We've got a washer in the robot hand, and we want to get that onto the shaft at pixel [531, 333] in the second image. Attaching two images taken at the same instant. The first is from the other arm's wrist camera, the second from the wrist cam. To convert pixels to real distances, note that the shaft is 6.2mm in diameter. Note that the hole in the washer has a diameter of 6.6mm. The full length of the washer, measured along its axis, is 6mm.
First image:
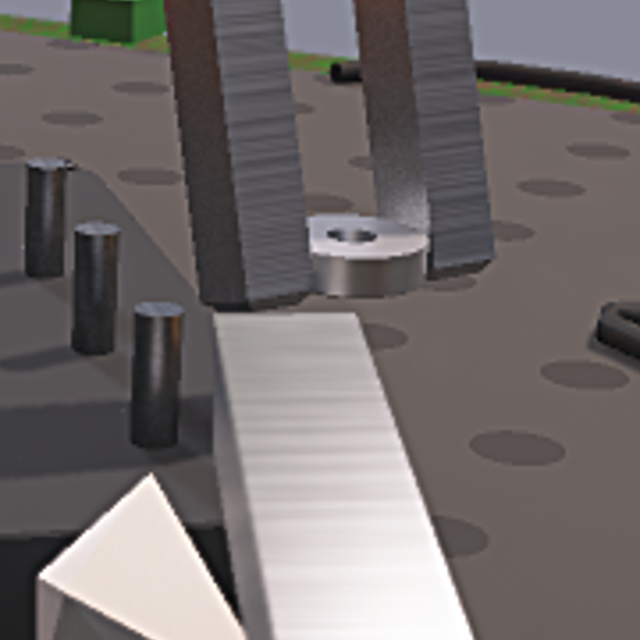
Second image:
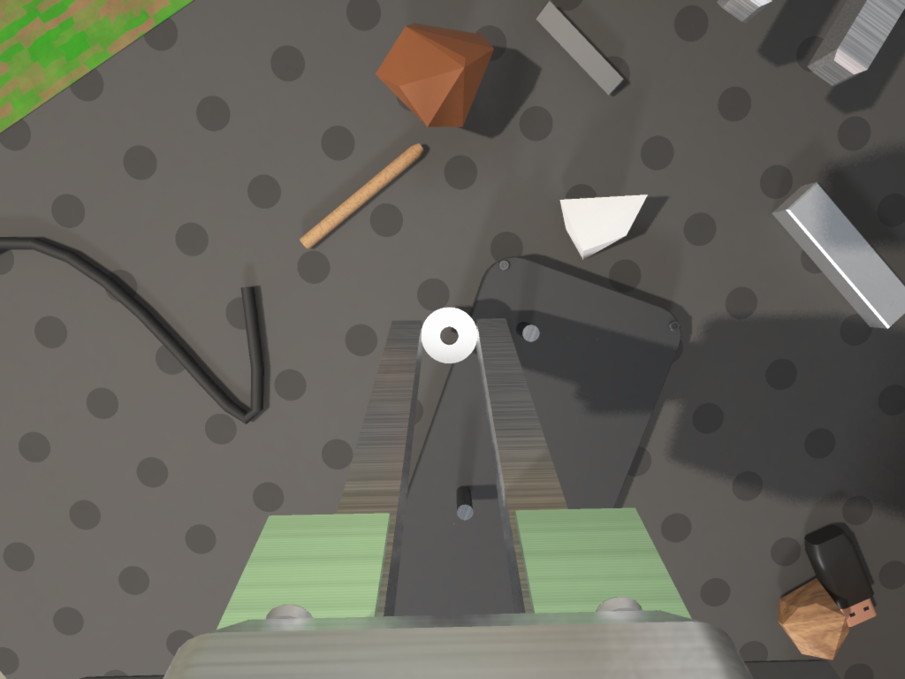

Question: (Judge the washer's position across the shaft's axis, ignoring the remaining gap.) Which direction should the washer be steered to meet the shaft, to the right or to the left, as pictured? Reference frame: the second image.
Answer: It should be steered to the right.
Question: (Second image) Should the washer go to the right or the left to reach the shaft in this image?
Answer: The right
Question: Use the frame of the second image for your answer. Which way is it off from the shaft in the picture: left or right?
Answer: Left
